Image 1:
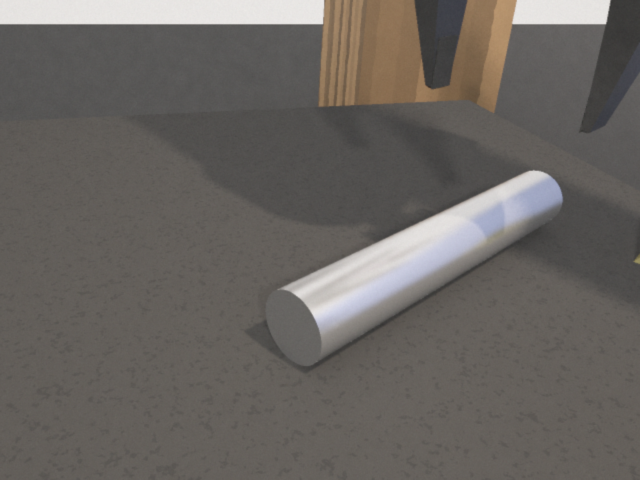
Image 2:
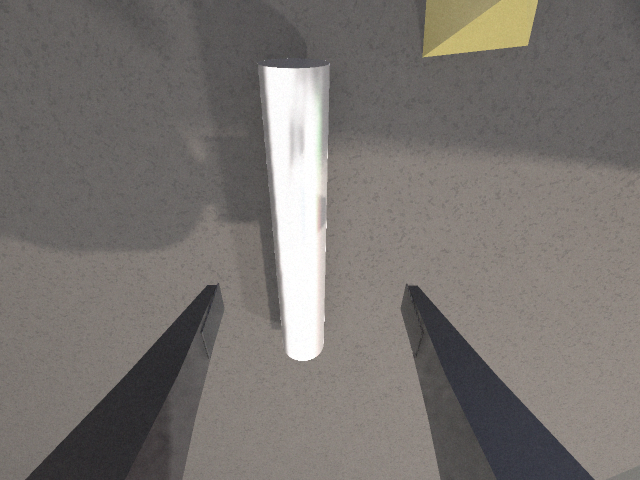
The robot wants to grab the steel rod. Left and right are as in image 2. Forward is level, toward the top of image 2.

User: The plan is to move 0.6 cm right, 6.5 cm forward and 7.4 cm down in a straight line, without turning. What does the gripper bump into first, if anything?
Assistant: Nothing
